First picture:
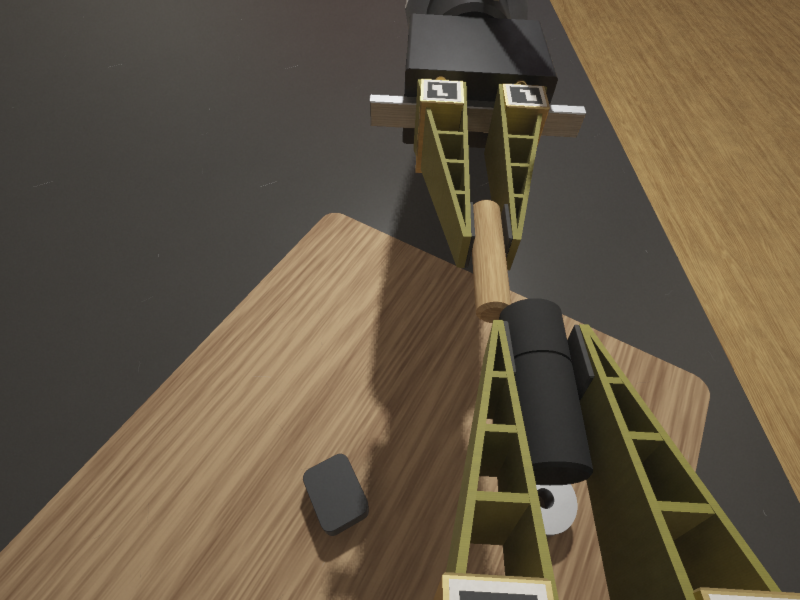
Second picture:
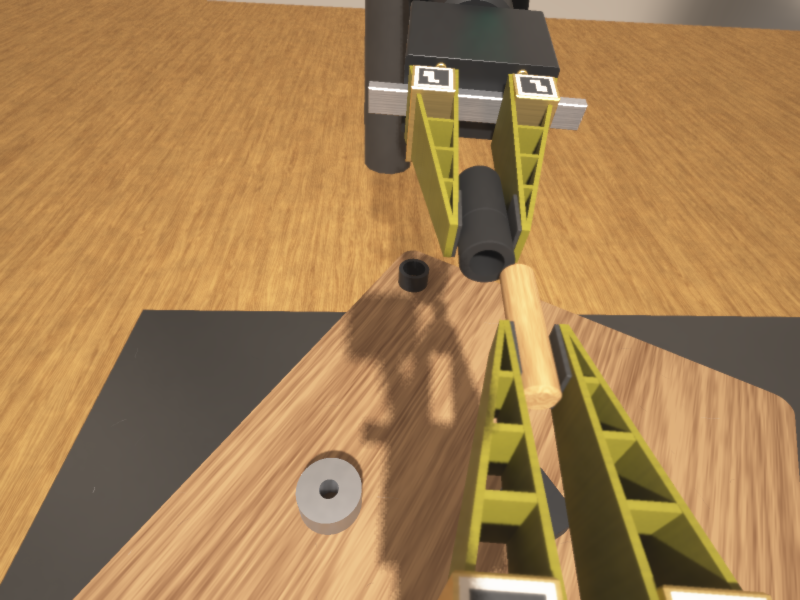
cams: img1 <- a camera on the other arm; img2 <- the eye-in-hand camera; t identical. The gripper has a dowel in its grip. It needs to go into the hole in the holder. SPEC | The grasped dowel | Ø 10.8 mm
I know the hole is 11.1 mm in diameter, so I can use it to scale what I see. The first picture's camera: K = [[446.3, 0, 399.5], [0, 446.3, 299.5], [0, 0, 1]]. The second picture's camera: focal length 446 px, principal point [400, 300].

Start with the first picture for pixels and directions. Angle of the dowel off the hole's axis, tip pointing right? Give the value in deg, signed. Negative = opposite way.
0.0
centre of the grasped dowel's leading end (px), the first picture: [494, 315]
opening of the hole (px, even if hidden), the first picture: [529, 315]
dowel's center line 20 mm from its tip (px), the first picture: [489, 264]
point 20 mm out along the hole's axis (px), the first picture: [522, 263]
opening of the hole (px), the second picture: [486, 263]
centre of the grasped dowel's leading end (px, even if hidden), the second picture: [516, 274]
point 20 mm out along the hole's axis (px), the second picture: [492, 309]
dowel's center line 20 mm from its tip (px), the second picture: [525, 321]
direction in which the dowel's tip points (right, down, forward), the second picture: [0.05, -0.72, 0.69]
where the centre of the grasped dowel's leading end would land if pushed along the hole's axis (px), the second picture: [515, 271]
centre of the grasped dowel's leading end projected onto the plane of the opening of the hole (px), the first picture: [494, 318]
